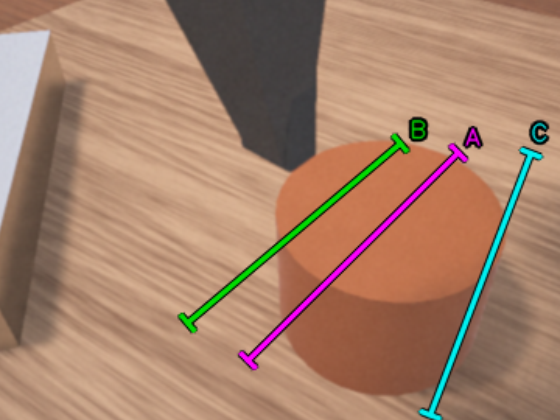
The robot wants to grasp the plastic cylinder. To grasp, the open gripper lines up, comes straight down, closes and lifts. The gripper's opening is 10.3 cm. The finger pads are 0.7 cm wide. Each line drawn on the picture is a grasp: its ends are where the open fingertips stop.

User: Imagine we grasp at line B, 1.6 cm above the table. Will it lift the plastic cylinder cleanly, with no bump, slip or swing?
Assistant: No
